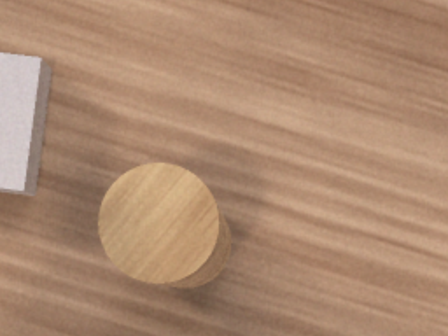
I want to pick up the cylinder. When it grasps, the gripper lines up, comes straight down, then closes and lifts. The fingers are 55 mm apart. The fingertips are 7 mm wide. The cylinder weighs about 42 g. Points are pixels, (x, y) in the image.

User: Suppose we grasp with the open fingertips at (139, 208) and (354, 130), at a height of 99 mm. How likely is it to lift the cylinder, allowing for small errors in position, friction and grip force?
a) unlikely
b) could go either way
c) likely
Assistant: a
